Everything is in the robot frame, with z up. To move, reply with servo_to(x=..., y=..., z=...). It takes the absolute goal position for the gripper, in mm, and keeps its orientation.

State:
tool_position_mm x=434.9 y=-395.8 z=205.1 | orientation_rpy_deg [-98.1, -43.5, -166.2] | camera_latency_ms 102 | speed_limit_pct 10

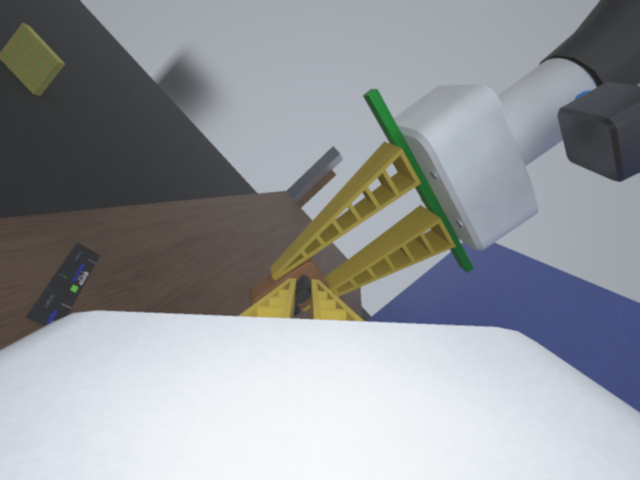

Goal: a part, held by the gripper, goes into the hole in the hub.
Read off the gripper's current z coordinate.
205.1 mm
